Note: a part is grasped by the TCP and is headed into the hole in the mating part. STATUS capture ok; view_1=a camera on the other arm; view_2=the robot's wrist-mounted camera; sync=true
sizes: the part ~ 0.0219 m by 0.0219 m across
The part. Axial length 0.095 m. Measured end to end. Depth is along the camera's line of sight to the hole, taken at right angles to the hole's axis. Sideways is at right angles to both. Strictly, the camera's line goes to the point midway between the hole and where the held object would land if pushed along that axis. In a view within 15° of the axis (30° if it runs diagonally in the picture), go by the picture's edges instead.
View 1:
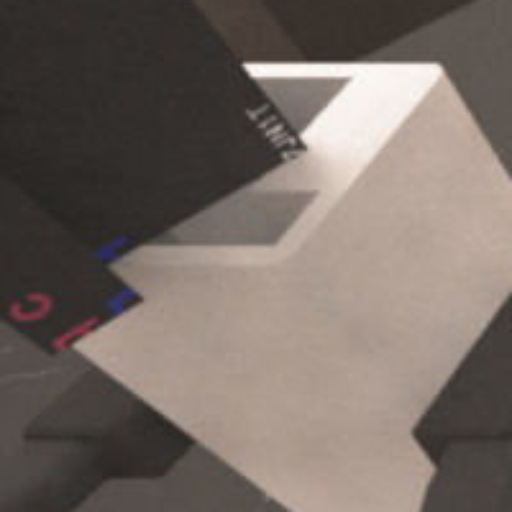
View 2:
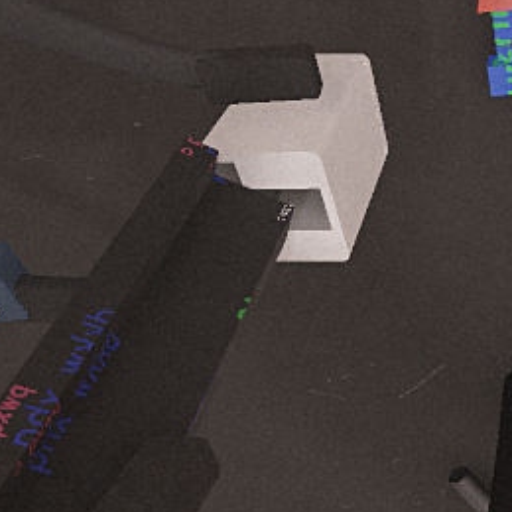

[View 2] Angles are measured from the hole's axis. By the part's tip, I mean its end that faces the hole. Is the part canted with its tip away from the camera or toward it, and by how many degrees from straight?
Tip toward the camera, 2°
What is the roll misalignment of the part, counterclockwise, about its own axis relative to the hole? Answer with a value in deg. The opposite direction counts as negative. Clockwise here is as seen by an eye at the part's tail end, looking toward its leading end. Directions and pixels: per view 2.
-29
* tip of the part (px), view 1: (137, 205)
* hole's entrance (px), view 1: (226, 152)
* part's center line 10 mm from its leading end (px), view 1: (39, 109)
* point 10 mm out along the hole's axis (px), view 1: (141, 57)
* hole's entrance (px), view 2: (275, 210)
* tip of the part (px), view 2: (237, 202)
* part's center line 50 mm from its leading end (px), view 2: (137, 379)
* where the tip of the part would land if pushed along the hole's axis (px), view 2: (238, 201)
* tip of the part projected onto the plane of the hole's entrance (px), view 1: (142, 210)
